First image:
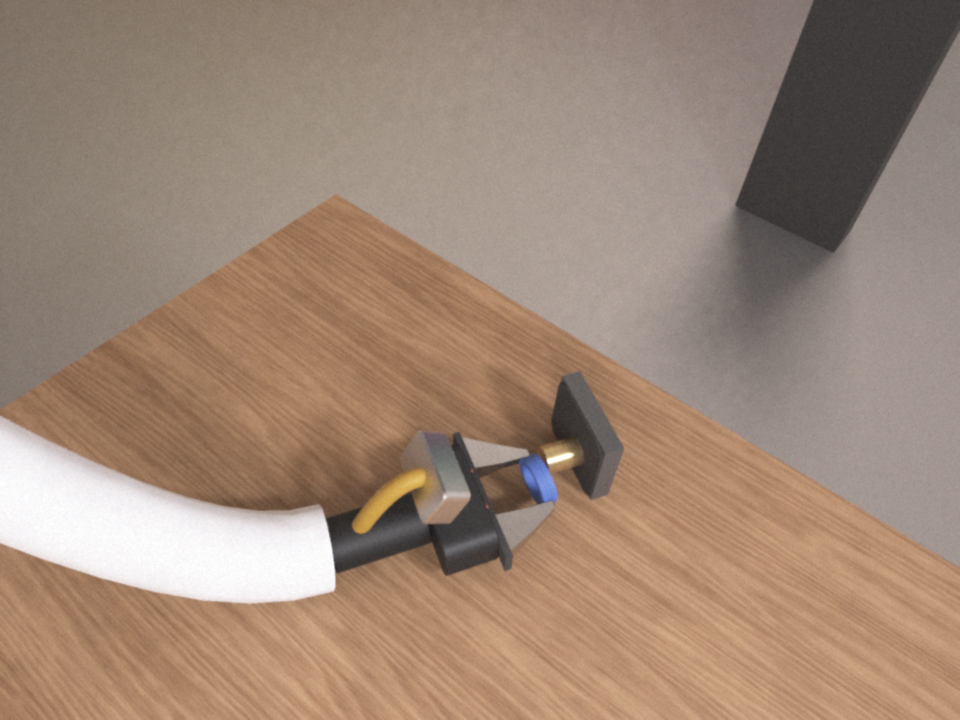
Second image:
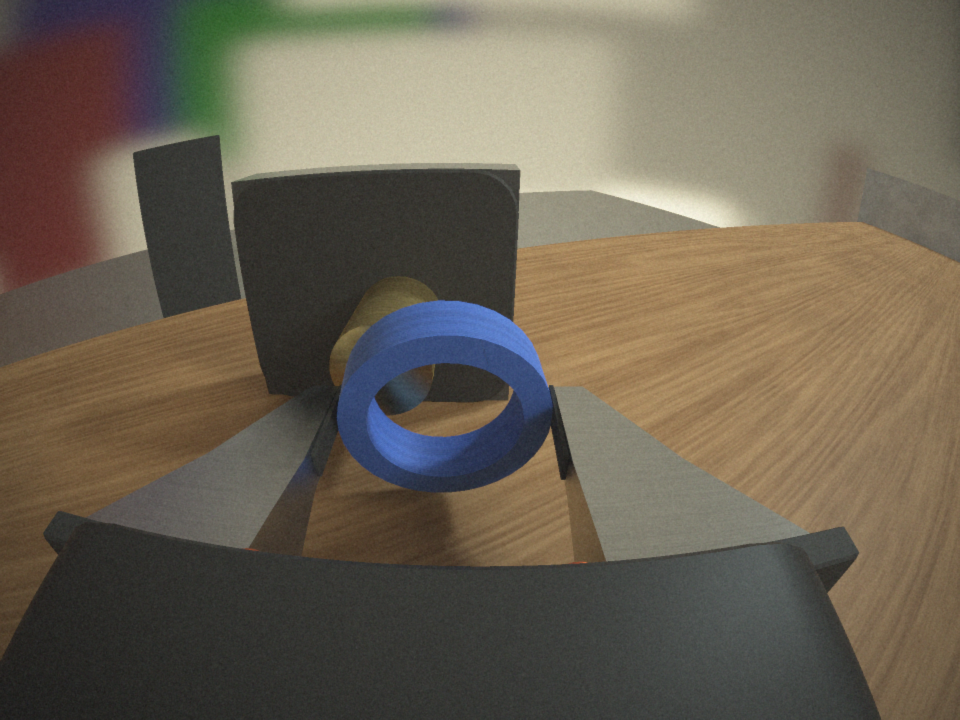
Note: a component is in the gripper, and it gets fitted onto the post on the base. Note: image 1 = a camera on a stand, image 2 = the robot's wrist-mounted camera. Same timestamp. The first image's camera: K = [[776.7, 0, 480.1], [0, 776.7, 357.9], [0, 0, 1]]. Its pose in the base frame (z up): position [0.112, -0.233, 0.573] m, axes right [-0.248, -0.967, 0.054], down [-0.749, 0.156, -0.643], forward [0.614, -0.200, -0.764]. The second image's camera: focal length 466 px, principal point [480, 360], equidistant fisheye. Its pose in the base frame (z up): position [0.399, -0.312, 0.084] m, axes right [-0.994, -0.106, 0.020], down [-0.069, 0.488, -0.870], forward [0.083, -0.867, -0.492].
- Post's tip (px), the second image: [380, 372]
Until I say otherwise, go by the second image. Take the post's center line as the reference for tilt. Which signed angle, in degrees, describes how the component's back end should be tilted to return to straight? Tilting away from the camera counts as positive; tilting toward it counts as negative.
-5°
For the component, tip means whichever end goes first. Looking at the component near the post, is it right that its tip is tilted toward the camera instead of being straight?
Yes
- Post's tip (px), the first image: [542, 460]
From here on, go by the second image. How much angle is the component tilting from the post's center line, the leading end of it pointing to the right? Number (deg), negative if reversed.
-7
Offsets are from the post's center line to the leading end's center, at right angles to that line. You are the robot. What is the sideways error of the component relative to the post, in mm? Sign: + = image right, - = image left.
+14.4 mm
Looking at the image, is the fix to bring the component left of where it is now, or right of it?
The fix is to bring it left.
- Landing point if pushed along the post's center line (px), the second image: [444, 375]
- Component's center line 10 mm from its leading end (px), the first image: [533, 482]
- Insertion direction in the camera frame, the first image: [0.94, -0.23, 0.26]
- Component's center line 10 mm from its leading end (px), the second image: [445, 418]
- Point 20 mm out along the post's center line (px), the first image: [520, 467]
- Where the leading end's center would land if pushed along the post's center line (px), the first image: [550, 475]
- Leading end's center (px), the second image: [443, 386]
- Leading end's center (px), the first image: [544, 477]
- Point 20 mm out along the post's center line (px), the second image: [361, 426]
